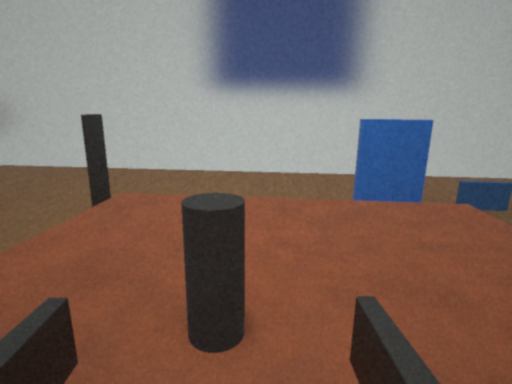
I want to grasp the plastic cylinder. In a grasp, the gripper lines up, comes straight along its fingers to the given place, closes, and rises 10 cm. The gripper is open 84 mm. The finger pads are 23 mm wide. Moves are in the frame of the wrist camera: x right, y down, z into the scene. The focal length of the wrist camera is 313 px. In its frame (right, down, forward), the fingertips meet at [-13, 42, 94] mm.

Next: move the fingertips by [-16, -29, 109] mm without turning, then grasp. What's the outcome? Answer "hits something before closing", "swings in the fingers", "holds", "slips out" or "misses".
misses

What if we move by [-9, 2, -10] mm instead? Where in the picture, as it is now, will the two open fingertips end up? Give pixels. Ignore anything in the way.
[16, 355] and [330, 352]
